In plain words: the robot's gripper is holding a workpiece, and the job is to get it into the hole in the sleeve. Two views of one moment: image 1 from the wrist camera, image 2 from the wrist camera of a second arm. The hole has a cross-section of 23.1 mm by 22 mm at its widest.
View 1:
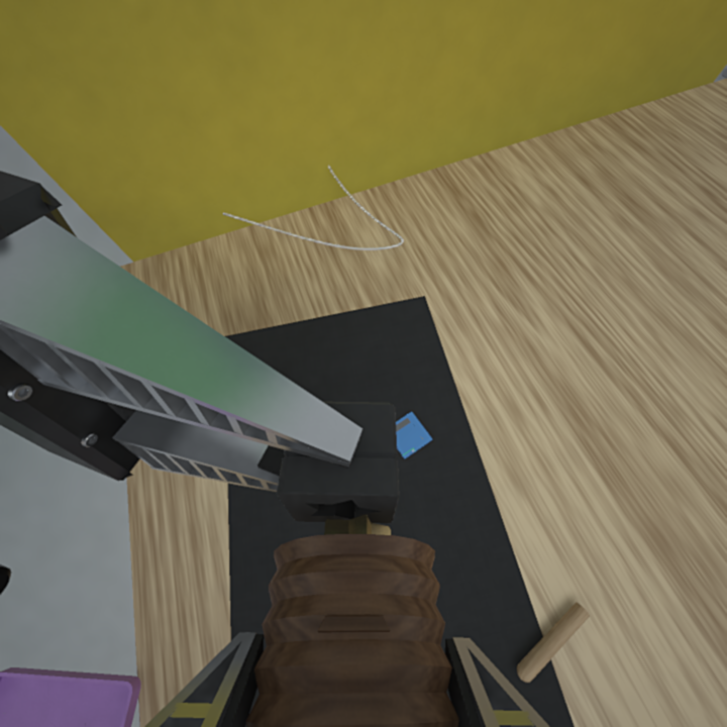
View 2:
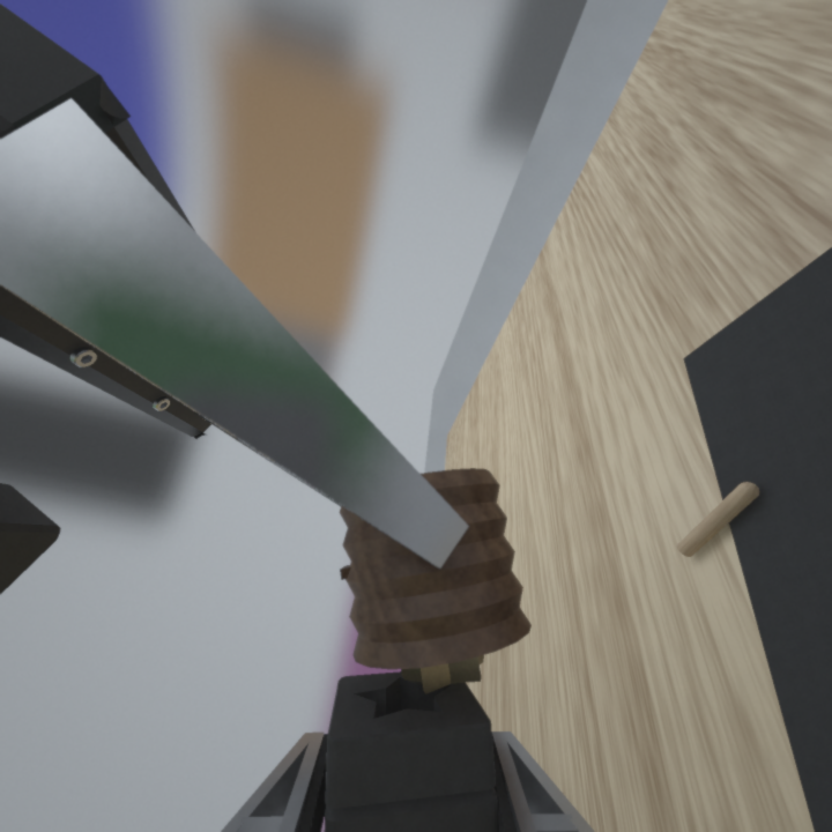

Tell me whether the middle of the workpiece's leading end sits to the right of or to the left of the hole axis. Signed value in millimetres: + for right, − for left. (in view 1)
4.7
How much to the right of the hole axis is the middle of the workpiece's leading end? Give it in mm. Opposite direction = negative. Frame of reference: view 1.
4.7
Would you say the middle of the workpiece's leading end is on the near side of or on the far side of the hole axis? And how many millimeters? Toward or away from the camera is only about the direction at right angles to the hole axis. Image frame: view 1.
Far side, 10.5 mm
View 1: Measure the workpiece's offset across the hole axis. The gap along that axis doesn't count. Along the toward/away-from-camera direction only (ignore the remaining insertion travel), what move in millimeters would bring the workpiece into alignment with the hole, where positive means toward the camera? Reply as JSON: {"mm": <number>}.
{"mm": 10.5}
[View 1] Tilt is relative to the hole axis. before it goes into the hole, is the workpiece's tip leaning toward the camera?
no
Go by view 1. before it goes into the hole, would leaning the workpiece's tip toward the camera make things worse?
no
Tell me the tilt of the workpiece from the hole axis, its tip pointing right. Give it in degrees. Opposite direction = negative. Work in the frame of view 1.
-1.2
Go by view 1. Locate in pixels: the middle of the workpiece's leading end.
[355, 526]
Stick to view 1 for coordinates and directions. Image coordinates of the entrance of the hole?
[340, 510]
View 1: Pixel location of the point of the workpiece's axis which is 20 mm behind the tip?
[354, 603]
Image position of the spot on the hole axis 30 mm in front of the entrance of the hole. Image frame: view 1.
[332, 642]
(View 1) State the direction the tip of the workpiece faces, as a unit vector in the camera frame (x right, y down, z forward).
[-0.01, -0.71, 0.71]
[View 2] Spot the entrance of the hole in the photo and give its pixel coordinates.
[404, 695]
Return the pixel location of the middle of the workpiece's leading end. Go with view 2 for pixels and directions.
[446, 675]
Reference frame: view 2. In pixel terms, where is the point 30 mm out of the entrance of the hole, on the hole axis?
[401, 555]
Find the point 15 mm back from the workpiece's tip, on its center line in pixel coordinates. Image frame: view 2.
[435, 607]
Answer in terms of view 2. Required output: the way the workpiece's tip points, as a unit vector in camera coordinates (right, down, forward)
[0.16, 0.94, -0.30]
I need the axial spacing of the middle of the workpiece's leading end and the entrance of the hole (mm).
2.1 mm
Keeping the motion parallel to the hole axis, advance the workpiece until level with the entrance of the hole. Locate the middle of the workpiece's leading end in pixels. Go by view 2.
[447, 685]
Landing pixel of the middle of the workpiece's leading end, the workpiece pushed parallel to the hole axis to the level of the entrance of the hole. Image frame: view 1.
[355, 519]
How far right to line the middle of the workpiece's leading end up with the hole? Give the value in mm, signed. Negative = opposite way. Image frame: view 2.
-10.1
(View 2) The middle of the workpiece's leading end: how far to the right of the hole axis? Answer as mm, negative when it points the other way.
10.1
